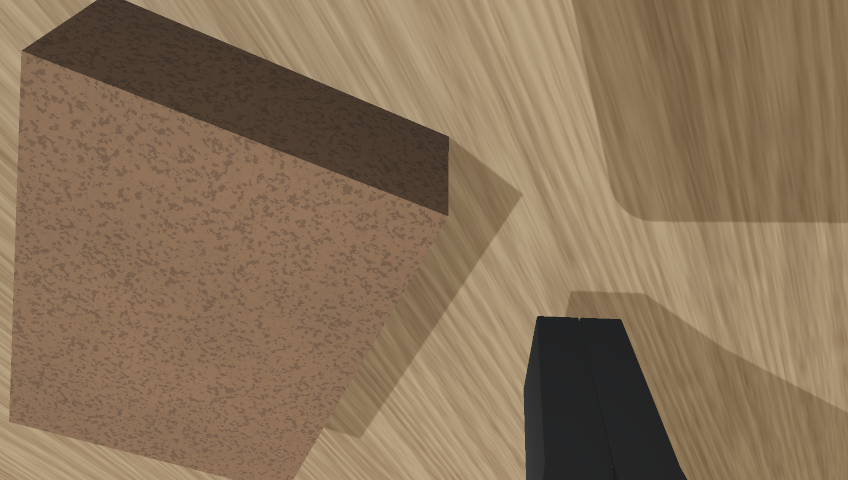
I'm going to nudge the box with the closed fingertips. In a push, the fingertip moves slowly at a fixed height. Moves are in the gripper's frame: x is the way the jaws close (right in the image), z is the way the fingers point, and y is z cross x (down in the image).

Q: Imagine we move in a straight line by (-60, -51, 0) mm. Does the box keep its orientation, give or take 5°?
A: No.

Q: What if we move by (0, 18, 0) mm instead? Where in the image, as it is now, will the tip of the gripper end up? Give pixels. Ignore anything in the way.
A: (555, 414)

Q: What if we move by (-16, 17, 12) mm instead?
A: (477, 363)

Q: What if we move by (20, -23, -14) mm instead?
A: (747, 326)
